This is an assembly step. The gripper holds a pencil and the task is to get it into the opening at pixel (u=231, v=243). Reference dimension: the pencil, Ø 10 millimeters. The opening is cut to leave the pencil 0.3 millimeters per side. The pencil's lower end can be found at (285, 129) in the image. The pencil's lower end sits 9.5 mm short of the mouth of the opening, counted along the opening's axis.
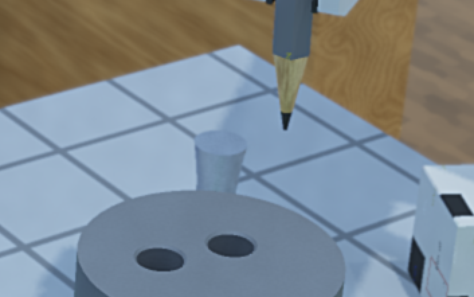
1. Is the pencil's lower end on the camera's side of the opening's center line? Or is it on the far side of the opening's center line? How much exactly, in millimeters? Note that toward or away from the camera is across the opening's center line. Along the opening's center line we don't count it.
Far side, 39.8 mm
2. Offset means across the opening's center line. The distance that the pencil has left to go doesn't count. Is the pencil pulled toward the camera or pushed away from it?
pushed
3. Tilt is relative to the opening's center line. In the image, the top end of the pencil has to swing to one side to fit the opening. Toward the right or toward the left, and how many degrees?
Toward the right, 2°
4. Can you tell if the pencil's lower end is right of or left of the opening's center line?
Right
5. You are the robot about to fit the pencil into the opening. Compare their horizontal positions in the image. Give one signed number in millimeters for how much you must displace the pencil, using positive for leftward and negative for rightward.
+9.5 mm
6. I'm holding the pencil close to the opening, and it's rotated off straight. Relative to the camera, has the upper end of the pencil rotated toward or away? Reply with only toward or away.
toward
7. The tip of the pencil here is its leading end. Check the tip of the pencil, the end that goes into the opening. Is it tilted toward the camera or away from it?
Away from it
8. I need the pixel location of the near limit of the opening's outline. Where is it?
(229, 255)
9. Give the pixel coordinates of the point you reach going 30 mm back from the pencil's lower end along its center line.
(293, 18)
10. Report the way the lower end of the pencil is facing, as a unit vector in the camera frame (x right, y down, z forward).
[-0.05, 0.87, 0.49]
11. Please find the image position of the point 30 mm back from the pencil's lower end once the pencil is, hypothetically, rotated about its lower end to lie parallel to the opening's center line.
(297, 14)
